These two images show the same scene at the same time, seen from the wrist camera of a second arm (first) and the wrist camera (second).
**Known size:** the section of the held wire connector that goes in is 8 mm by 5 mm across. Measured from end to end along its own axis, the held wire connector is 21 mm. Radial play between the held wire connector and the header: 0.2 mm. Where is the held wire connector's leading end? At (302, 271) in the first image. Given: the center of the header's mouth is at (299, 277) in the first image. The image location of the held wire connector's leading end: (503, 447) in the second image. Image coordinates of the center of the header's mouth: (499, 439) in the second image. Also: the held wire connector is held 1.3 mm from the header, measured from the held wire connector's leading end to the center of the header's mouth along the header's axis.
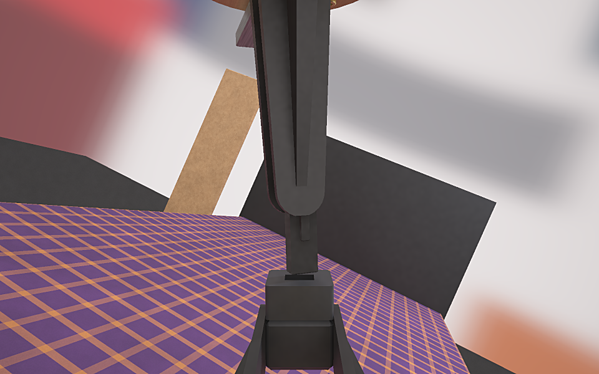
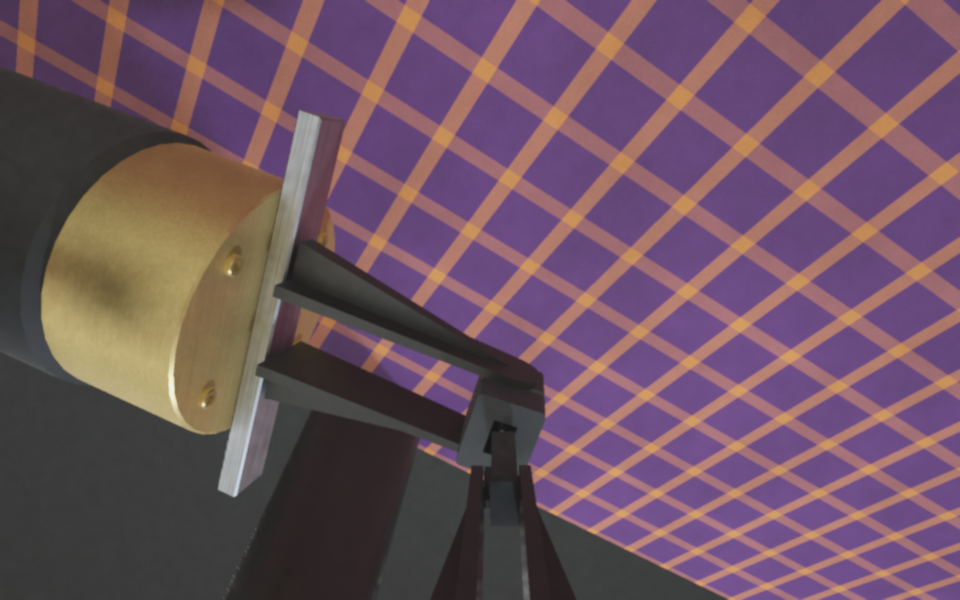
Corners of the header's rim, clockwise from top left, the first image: (285, 274), (313, 274), (314, 280), (284, 280)
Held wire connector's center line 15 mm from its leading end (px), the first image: (300, 220)
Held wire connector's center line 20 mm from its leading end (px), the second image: (504, 501)
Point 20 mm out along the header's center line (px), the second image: (494, 493)
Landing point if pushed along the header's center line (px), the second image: (503, 444)
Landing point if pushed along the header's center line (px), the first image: (302, 276)

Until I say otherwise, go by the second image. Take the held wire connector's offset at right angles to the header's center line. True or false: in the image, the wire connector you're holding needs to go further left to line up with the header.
True

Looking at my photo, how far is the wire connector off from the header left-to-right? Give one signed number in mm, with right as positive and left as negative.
+1 mm

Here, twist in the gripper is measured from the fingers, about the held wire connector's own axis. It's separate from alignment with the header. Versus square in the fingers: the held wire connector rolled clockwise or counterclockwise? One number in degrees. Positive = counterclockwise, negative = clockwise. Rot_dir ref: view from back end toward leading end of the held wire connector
0

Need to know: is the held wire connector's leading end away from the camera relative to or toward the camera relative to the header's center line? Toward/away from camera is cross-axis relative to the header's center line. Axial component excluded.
Away

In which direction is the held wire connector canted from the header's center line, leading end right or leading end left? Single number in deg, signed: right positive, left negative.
-3

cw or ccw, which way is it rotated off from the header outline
ccw

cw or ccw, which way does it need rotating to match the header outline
cw

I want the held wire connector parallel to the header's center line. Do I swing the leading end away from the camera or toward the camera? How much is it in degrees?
Toward, 1°

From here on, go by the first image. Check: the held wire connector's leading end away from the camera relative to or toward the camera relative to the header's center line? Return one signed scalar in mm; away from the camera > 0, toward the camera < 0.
+1

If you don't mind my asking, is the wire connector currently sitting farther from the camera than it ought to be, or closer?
farther

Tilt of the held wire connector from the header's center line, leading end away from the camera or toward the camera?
Toward

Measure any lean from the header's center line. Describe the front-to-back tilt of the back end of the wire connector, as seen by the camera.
Leaning away from the camera
